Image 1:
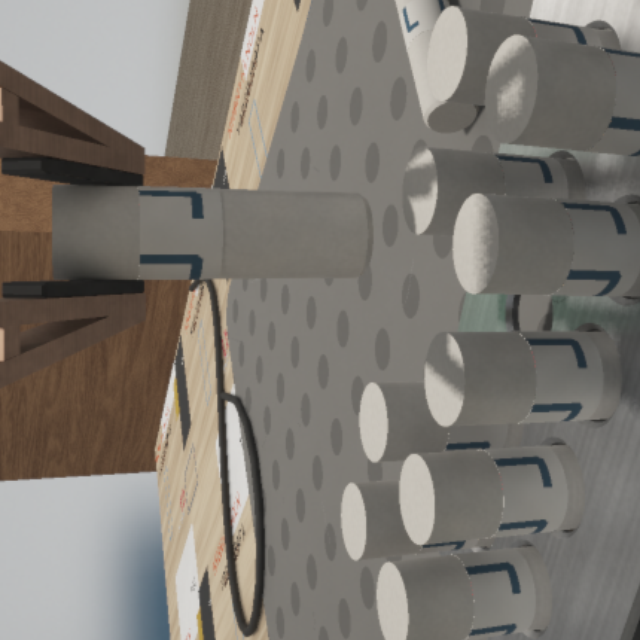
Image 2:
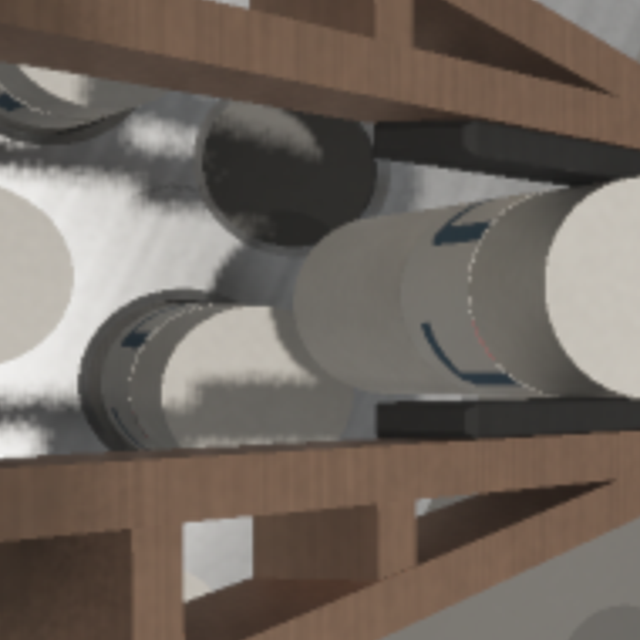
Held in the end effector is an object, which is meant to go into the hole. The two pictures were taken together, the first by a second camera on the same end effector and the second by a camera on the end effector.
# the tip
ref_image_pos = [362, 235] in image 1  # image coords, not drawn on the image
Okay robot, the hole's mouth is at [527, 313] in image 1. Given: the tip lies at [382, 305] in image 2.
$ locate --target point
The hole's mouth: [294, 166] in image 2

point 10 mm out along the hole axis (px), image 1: [473, 313]
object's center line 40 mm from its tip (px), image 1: [72, 232]
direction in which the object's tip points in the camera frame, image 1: [0.94, -0.01, 0.35]
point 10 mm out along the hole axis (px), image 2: [328, 160]
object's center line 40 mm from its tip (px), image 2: [634, 289]
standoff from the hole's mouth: 29 mm
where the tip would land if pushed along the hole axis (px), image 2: [274, 303]
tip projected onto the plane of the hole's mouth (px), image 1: [534, 242]
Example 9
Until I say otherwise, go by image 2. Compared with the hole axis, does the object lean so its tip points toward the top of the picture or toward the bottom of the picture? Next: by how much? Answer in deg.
down, 2 deg
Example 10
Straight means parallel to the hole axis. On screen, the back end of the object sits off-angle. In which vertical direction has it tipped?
Up
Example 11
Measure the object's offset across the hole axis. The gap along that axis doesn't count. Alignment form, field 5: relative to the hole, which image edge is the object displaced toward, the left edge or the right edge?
Left edge
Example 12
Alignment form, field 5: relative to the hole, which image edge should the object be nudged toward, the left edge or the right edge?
Right edge
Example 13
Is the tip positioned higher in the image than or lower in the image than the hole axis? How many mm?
lower, 11 mm
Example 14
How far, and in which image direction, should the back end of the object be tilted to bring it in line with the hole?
3° to the left
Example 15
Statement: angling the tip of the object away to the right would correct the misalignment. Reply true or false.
true
